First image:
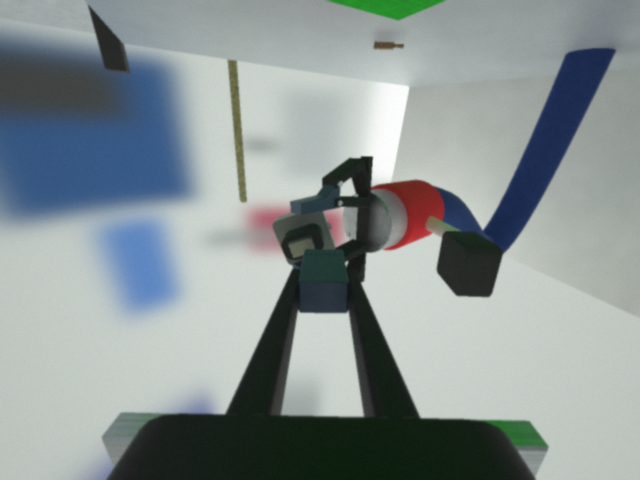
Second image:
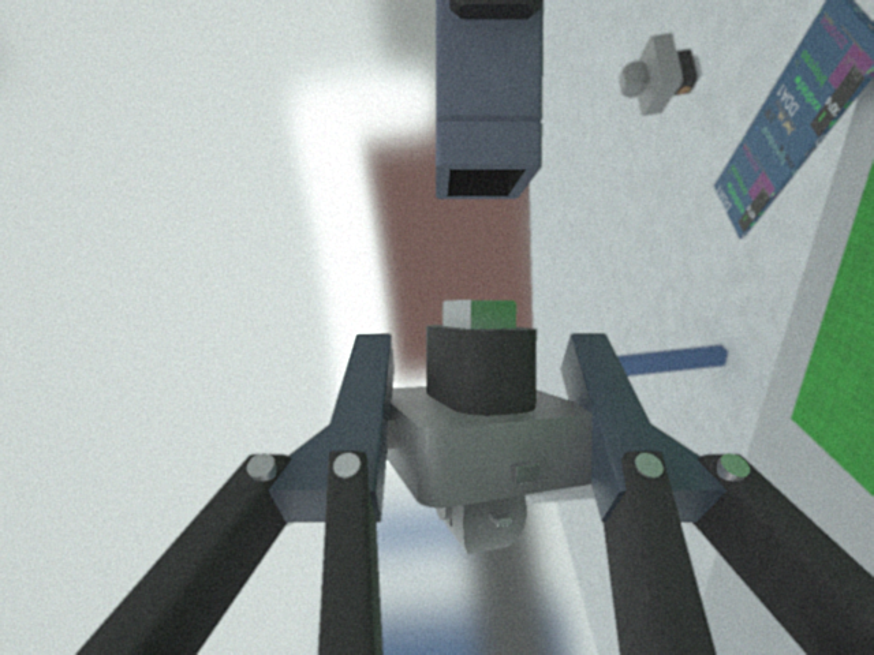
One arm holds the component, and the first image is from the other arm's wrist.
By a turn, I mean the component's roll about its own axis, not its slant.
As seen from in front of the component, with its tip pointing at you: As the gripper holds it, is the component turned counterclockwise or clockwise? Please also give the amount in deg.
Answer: Counterclockwise, 19°
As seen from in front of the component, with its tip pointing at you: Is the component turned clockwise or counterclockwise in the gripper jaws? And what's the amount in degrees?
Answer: Counterclockwise, 19°
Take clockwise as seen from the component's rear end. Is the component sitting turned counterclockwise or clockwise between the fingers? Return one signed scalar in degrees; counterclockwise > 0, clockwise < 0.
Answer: -19
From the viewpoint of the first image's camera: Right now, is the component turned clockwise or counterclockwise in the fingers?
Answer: Counterclockwise
